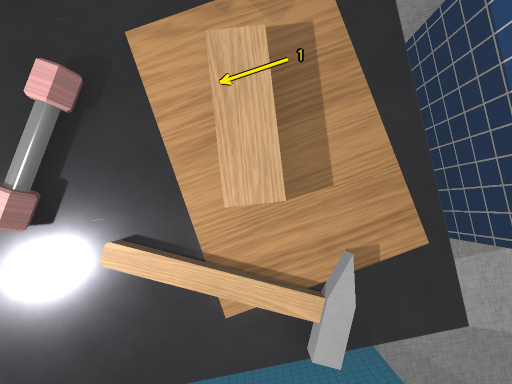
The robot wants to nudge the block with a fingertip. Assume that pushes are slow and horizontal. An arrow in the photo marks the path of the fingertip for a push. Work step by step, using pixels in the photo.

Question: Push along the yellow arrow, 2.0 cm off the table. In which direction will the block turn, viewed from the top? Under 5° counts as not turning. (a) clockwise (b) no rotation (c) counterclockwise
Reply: Center of mass: (245, 121)
Path: (286, 59) to (221, 81)
Looking along the push, its line passes 5.4 cm right of the center of mass.
Pushing on the right turns it counterclockwise.
Answer: c
